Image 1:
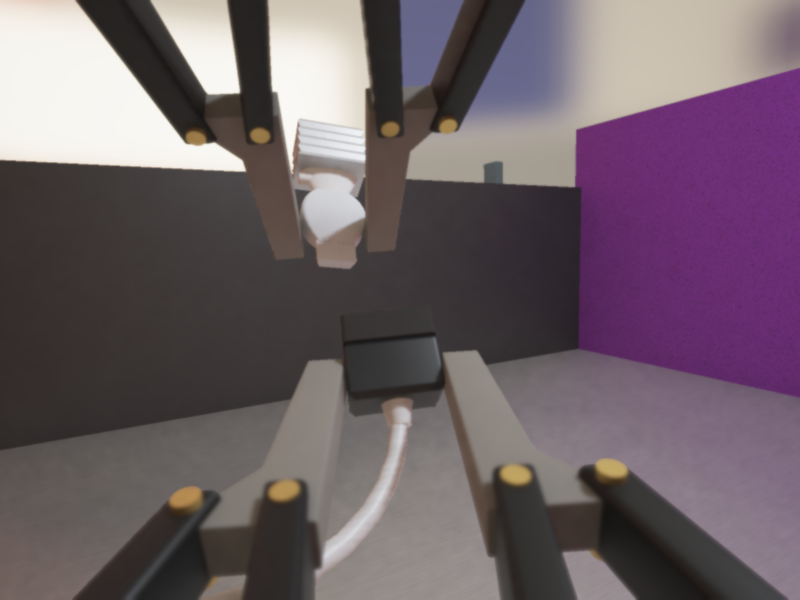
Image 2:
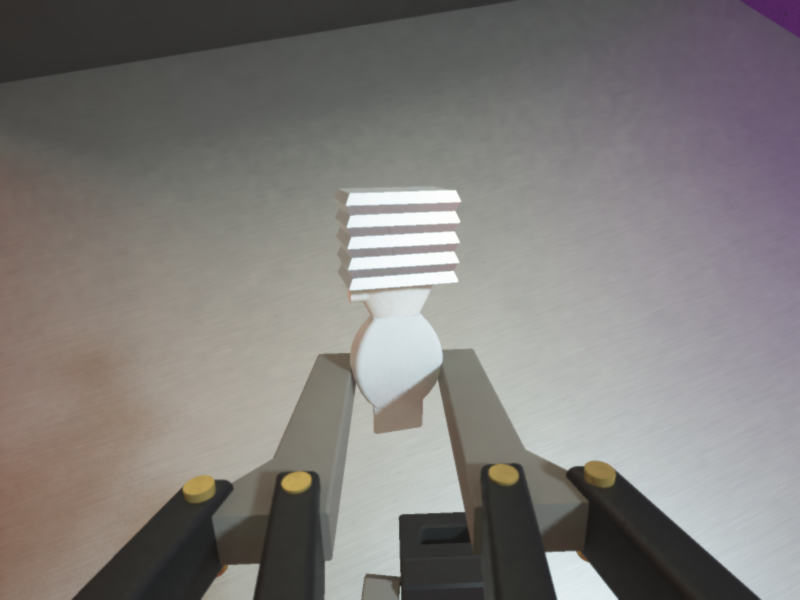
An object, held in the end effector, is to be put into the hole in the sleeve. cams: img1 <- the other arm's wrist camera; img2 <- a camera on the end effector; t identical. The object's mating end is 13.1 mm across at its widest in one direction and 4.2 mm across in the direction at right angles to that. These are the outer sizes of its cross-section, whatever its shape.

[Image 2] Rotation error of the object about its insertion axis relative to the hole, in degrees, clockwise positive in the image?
-14.3
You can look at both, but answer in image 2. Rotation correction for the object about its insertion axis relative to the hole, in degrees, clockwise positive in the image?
+14.3
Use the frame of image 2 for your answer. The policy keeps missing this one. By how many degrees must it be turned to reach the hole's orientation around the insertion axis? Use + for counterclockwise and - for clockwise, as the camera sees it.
-14.3°
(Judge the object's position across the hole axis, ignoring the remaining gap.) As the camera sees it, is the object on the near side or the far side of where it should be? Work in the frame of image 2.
the far side
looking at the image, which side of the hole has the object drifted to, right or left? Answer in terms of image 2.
left
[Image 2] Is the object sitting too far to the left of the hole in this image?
Yes
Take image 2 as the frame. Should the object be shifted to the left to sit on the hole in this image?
No
